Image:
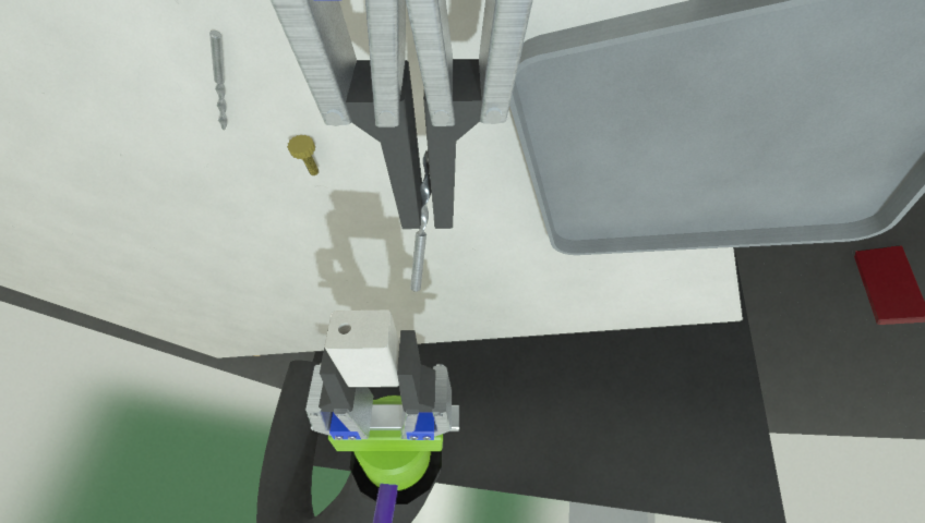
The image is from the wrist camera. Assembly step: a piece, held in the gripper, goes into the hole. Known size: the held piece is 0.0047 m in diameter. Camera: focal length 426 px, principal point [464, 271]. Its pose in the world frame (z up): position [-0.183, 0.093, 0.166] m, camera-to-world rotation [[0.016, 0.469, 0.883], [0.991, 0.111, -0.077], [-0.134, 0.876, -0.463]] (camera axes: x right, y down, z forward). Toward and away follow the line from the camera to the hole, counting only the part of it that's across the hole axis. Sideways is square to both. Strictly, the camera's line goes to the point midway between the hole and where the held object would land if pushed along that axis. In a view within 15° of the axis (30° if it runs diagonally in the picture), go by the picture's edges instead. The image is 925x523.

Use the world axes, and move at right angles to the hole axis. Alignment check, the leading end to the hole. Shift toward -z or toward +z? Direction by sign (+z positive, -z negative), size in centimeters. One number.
+2.05
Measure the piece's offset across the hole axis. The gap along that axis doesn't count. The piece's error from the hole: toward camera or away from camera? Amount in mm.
Away from camera, 4.9 mm.
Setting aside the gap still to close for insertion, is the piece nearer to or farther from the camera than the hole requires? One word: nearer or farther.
farther
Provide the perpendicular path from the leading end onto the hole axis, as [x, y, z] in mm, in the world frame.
[-2.8, -27.6, 20.5]
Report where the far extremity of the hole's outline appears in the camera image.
[343, 323]
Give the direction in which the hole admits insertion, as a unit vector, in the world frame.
[0.99, 0.01, 0.14]
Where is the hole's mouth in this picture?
[344, 328]
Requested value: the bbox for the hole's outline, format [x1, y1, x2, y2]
[338, 323, 351, 334]
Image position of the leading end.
[415, 289]
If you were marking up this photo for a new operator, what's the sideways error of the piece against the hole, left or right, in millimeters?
Right, 34.2 mm
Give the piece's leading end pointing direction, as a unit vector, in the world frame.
[0.84, -0.09, 0.53]
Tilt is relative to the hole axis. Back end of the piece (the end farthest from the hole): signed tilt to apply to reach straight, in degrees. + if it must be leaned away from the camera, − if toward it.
-19°
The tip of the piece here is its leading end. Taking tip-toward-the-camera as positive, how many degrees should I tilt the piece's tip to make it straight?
-19 degrees
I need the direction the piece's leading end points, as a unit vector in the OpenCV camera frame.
[-0.14, 0.85, 0.51]
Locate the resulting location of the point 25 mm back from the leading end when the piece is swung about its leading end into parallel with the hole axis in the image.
[409, 254]
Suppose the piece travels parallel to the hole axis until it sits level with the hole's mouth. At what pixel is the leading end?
[416, 295]
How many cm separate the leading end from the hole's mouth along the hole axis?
0.56 cm
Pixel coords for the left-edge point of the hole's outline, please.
[338, 330]
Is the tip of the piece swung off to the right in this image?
No.
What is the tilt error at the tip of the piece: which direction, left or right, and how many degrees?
Left, 16°
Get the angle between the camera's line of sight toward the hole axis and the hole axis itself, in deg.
32
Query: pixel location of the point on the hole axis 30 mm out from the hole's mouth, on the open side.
[326, 290]
